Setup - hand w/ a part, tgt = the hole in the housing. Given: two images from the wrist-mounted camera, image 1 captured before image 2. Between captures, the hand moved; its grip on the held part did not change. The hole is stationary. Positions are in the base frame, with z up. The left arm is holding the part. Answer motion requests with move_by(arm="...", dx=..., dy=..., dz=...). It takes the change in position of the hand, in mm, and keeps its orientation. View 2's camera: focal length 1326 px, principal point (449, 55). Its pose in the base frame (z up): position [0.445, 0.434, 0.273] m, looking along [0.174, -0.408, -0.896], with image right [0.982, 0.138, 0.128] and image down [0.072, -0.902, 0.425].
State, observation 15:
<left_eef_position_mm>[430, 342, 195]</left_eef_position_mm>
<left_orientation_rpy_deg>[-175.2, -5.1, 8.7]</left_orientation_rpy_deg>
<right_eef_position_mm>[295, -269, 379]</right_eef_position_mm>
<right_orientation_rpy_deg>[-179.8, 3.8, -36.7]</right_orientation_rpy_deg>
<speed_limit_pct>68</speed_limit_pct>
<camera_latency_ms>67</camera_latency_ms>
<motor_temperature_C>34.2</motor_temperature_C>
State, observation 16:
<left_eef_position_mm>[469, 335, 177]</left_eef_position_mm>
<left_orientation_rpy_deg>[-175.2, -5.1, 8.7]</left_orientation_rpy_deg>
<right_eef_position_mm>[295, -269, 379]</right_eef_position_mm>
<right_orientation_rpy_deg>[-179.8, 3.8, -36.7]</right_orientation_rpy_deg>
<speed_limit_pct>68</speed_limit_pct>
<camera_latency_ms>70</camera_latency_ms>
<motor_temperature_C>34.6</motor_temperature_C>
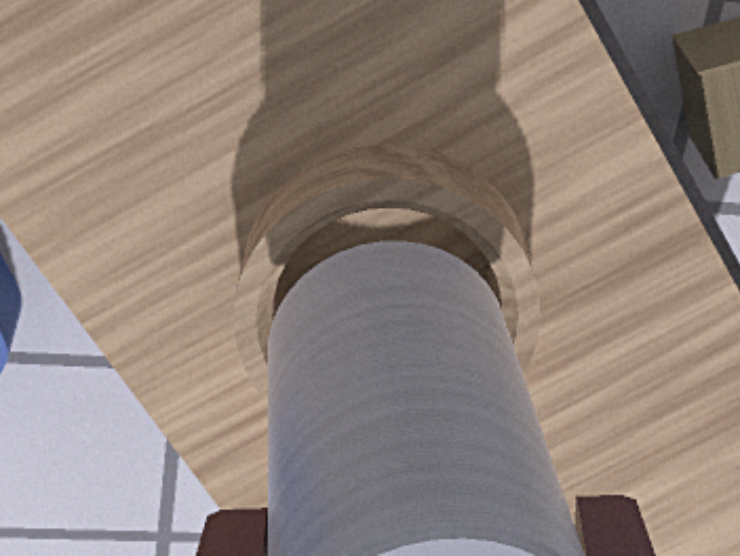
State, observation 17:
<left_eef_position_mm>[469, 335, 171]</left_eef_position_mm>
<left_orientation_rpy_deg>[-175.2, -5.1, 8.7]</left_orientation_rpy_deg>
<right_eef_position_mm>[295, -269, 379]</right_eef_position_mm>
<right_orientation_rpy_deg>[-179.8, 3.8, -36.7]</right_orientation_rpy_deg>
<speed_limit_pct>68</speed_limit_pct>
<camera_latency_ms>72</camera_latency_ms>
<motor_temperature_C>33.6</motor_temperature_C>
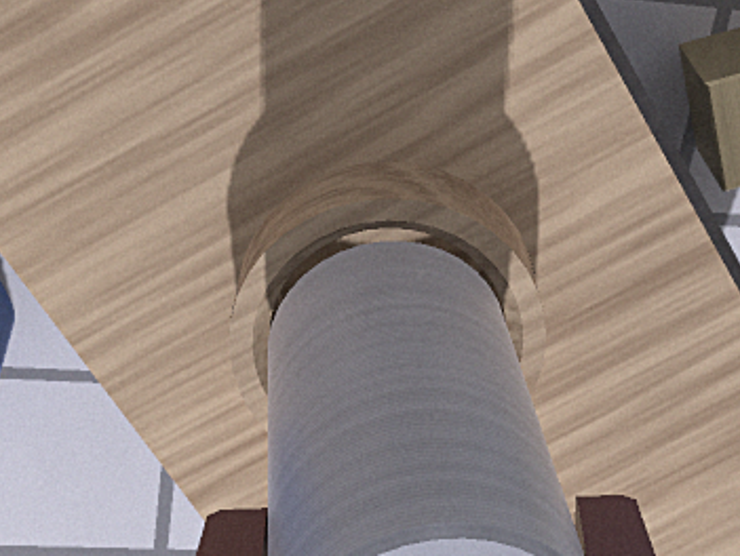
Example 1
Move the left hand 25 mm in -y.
move_by(arm="left", dx=0, dy=-25, dz=0)

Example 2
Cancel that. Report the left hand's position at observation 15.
[430, 342, 195]
